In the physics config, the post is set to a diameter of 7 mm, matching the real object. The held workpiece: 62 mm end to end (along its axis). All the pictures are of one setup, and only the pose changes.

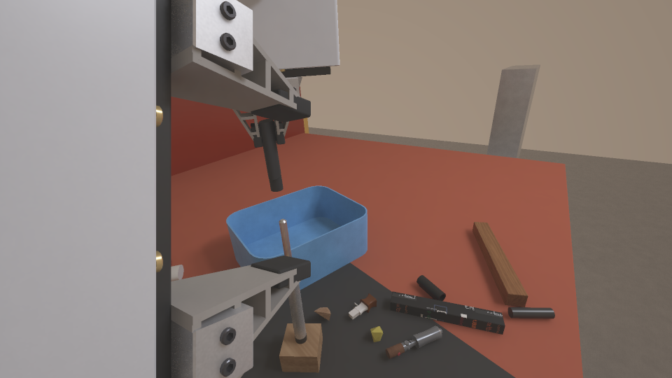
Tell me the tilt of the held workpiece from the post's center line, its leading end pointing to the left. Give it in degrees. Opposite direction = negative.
0
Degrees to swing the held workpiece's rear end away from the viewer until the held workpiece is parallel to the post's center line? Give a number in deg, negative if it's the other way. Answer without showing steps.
0
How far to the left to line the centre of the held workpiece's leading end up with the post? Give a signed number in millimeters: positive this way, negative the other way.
-0.4

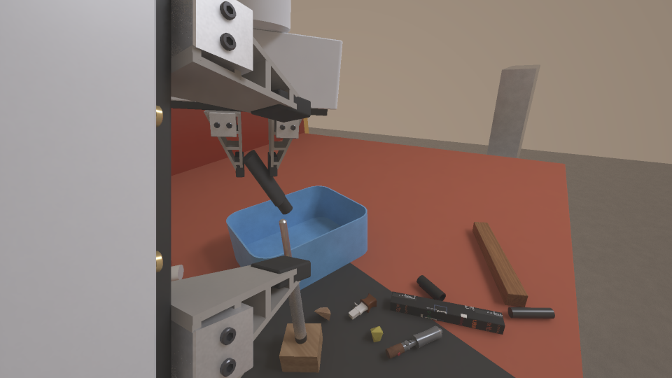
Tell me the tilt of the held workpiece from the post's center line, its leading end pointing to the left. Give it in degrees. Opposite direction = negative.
-23
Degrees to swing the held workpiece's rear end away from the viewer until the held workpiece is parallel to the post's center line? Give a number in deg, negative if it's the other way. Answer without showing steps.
2
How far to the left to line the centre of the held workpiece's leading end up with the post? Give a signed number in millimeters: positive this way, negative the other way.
5.9
